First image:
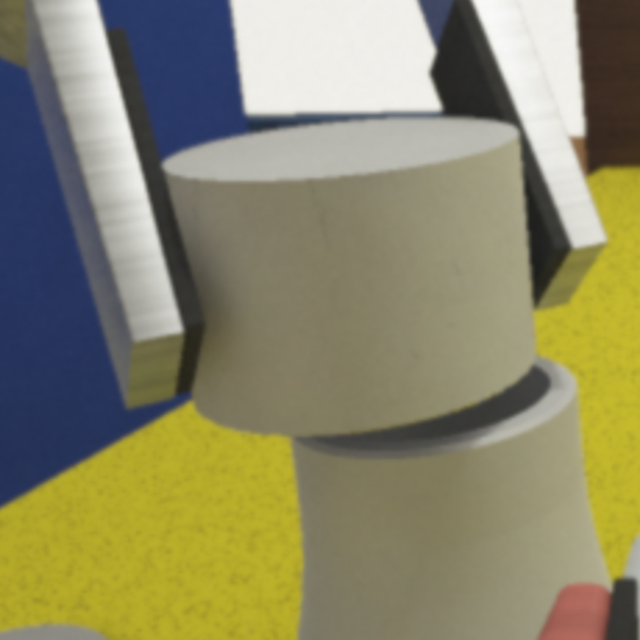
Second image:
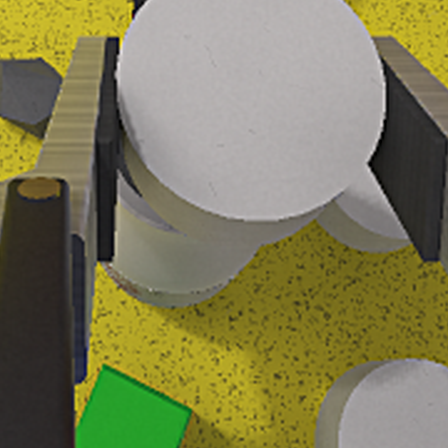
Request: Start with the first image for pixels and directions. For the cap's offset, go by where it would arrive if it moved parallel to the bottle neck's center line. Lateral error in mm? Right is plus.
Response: -7.6 mm
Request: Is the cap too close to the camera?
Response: Yes.
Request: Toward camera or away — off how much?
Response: 2.0 mm toward the camera.
